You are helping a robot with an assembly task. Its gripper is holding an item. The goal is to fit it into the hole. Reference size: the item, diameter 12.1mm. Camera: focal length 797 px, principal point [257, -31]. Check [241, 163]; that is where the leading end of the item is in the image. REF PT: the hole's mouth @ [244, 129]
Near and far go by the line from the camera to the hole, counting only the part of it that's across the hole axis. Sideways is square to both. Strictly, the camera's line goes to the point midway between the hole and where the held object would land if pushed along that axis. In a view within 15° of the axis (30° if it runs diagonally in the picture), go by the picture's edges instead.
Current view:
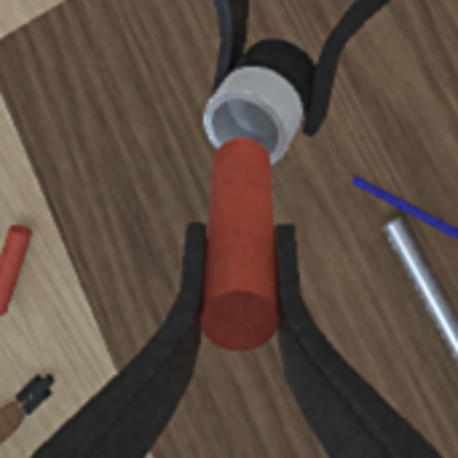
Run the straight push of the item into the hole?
No. Tilt the item's back end 17° left and 14° away from the camera, pivoting on its leading end. Move the item 3 mm left. Then guide it straight in.
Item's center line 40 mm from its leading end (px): [239, 306]
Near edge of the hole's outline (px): [259, 106]
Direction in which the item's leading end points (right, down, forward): [-0.01, -0.35, 0.94]
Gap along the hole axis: 9 mm
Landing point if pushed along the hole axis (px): [256, 137]
